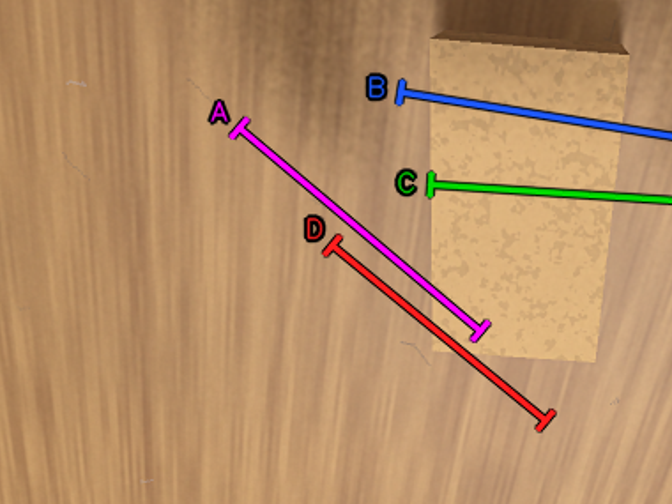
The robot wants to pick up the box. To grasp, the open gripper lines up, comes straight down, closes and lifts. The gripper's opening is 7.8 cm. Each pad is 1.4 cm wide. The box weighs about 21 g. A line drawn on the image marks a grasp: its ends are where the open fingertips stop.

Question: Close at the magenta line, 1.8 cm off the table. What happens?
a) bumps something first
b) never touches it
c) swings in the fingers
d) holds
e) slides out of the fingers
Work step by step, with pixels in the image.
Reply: Open fingertips: (239, 128) and (480, 331)
Way in: a finger hits the box at (499, 340).
Answer: a
